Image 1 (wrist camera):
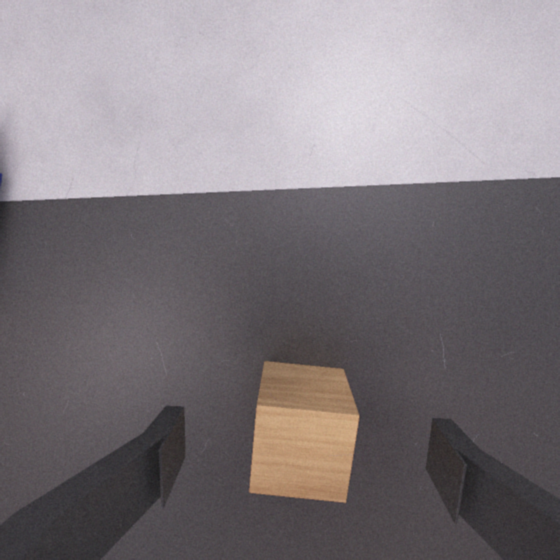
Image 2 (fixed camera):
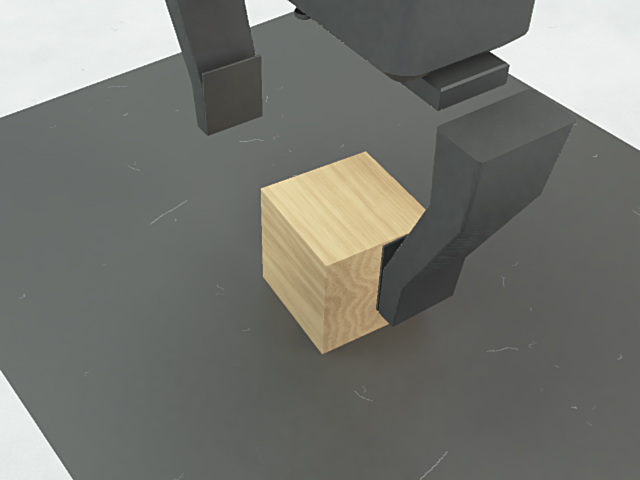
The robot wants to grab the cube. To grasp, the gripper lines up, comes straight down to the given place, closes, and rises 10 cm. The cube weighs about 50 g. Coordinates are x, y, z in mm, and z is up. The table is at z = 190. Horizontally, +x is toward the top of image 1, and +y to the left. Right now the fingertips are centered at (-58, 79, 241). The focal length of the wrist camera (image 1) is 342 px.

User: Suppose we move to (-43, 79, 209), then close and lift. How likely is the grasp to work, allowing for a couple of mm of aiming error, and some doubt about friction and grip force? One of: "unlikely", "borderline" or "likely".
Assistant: borderline

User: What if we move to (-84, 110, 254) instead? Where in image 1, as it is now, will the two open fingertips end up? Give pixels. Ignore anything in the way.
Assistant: (100, 508) and (354, 522)

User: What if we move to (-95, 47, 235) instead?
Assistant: (265, 496) and (489, 507)
